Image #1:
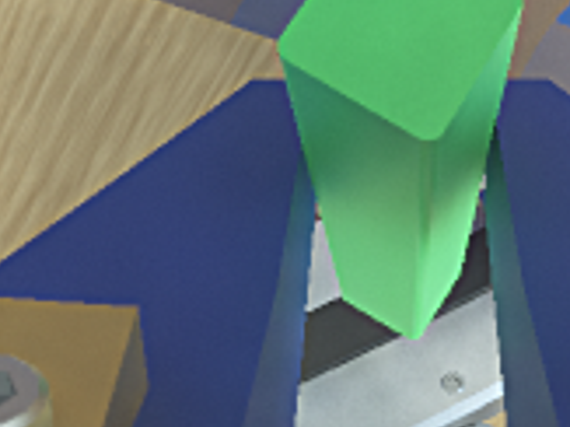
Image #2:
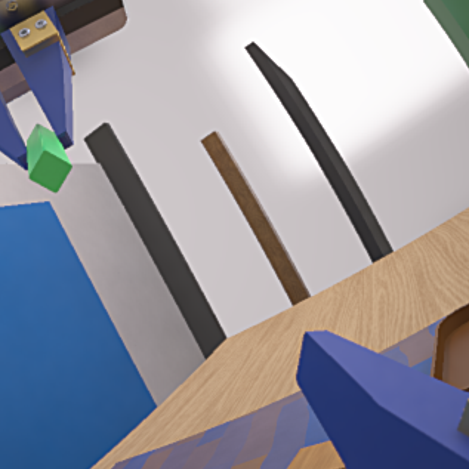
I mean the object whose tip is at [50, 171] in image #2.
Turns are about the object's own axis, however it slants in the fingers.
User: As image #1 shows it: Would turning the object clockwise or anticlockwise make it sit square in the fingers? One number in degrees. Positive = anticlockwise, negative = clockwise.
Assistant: 32
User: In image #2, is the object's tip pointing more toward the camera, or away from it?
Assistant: toward
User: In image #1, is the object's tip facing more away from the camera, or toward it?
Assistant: away
